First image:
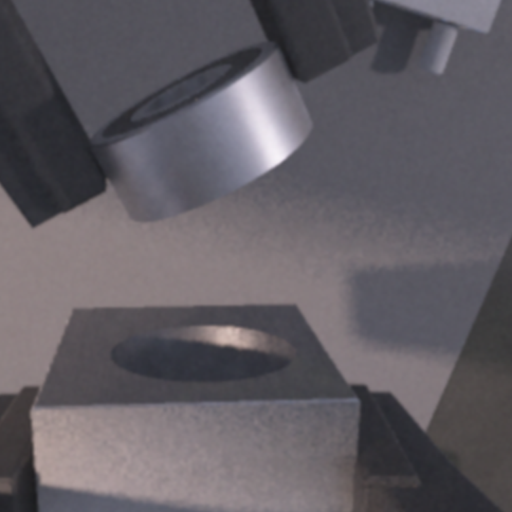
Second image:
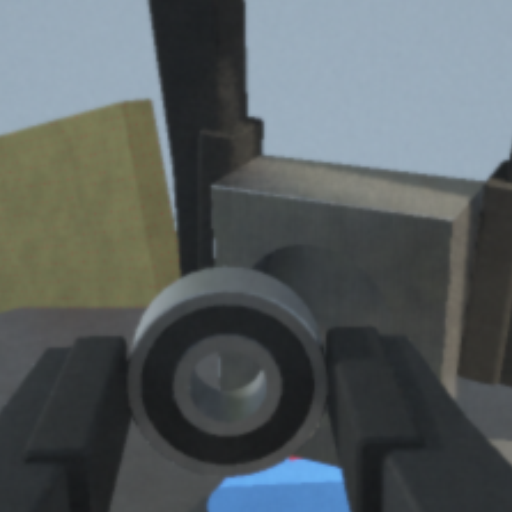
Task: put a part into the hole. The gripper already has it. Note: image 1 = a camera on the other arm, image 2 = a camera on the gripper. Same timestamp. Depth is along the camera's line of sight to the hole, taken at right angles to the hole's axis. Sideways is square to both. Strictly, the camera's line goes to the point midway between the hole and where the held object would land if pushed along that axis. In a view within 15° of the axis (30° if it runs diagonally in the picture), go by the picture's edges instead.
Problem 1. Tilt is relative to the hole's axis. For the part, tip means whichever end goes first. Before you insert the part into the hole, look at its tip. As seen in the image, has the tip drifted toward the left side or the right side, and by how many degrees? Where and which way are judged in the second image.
The left side, 15 degrees
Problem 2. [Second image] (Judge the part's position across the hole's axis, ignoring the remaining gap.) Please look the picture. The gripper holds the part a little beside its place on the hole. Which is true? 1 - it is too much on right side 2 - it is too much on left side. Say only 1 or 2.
2
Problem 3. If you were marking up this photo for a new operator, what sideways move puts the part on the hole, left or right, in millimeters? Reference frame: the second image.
Right, 5 mm
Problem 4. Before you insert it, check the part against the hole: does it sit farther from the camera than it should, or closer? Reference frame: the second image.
Closer
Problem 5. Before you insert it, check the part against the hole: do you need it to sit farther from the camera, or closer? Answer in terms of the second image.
Farther
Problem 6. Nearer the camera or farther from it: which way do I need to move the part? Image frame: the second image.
Farther from it.
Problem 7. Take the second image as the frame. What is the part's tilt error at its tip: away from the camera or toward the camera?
The tip is off by 24° away from the camera.
